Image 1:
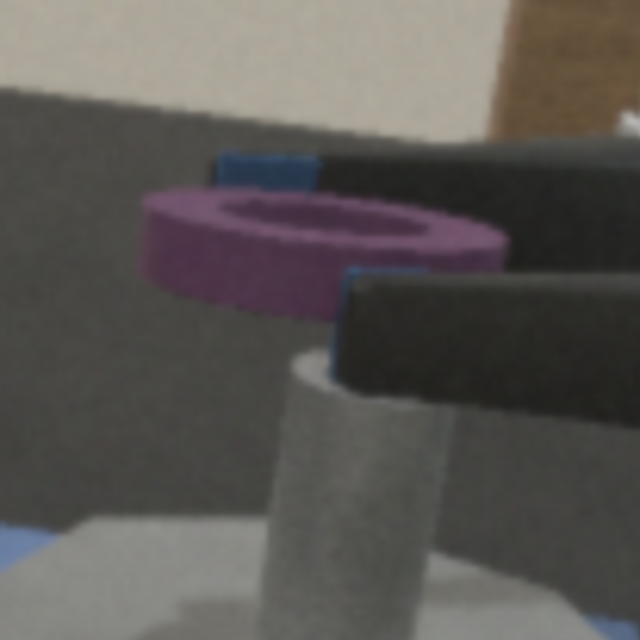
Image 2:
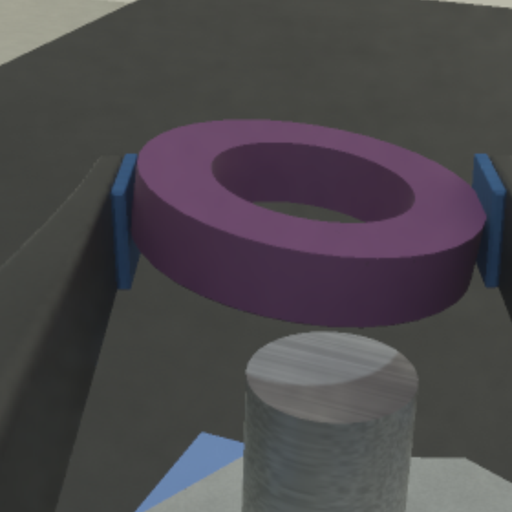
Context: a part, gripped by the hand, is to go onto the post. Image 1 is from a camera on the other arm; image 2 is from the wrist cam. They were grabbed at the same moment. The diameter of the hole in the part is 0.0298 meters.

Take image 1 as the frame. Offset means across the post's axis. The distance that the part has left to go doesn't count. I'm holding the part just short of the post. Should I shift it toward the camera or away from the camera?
I should shift it away from the camera.
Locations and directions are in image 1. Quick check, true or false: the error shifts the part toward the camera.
True
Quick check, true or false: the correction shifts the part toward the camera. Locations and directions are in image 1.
False
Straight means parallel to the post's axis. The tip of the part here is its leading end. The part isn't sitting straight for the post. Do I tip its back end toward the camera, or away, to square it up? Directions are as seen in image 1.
Toward
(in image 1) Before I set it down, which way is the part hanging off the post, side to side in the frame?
Left
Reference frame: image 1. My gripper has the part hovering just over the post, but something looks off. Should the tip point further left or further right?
Further left.
